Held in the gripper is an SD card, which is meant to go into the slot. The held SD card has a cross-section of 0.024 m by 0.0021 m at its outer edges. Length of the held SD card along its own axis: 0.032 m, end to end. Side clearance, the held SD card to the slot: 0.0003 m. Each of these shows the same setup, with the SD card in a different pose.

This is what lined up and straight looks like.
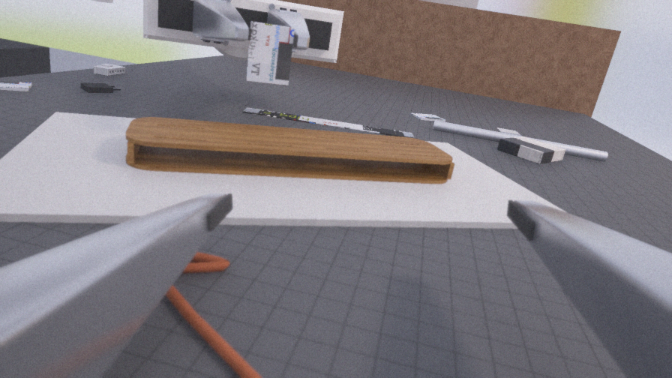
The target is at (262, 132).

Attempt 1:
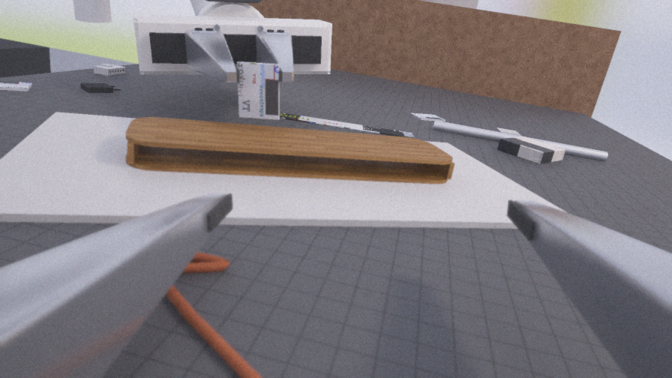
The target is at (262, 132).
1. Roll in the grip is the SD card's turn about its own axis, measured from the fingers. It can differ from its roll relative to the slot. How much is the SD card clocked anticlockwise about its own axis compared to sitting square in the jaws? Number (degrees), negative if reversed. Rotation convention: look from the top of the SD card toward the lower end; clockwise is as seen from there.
-22

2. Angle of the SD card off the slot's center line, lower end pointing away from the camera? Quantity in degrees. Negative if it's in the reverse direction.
2
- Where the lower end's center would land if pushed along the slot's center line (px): (258, 131)
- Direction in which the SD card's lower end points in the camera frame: [-0.04, 0.92, 0.39]

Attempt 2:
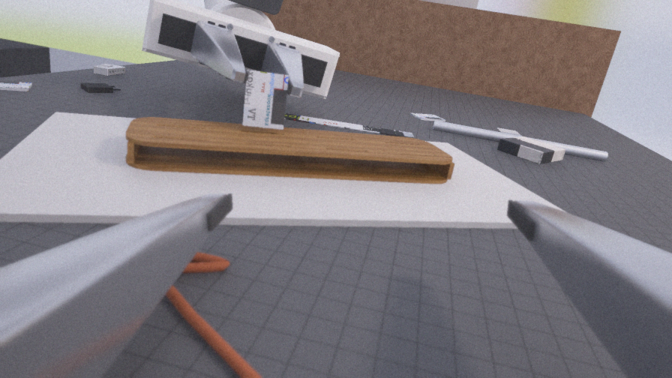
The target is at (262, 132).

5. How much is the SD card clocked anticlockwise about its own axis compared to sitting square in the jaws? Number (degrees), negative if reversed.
-2

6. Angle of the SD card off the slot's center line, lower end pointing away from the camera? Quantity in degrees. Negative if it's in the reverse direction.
-10
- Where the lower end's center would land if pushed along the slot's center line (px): (262, 132)
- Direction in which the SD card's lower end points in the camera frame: [-0.12, 0.97, 0.19]

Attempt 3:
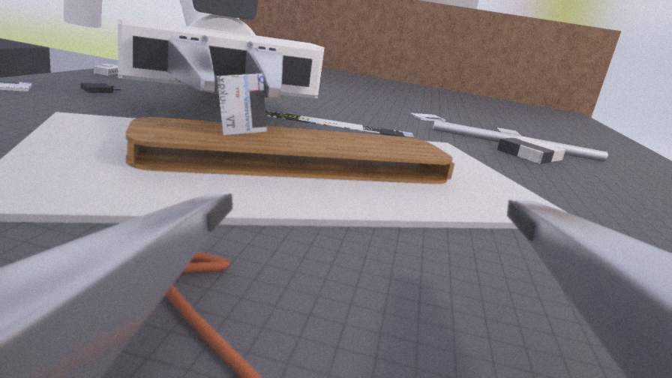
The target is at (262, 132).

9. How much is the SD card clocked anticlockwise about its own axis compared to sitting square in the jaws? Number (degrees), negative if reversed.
0

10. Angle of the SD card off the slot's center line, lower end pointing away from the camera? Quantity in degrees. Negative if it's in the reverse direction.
1
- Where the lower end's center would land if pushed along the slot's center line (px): (244, 137)
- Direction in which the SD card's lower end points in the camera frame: [0.01, 0.92, 0.38]

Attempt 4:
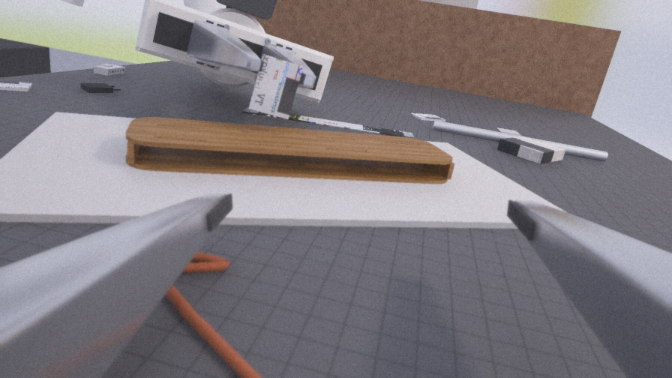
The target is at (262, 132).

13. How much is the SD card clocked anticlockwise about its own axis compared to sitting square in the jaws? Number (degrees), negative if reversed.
-4

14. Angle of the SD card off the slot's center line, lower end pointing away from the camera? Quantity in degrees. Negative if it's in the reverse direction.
-5
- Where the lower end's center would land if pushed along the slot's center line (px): (266, 132)
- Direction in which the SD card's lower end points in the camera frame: [-0.30, 0.92, 0.24]
